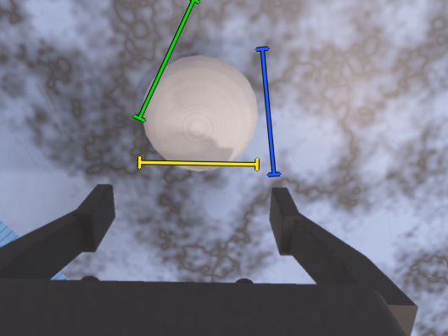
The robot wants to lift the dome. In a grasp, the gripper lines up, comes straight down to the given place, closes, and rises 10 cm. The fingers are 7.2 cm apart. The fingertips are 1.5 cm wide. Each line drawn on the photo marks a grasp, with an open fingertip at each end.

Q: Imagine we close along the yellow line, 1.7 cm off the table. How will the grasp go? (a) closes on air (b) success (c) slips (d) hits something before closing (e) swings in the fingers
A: c
